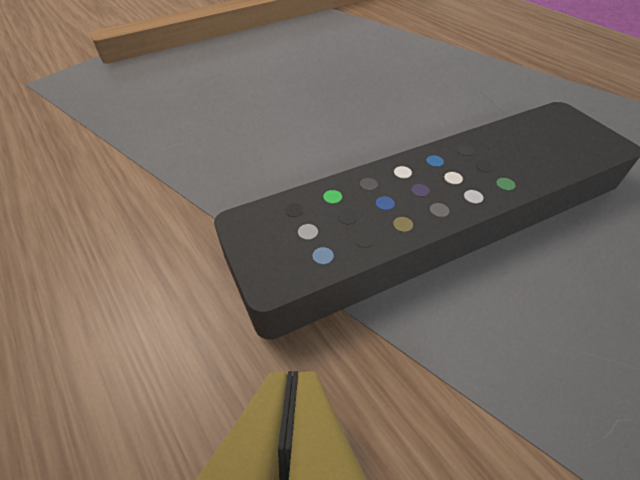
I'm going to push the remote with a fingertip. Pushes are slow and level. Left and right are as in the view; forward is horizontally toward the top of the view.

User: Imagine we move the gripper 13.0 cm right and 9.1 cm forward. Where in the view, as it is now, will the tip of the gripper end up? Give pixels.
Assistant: (610, 176)

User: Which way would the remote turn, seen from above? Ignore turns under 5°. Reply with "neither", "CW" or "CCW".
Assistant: neither

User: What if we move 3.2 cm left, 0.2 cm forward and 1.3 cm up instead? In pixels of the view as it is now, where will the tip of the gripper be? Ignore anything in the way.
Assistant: (166, 369)
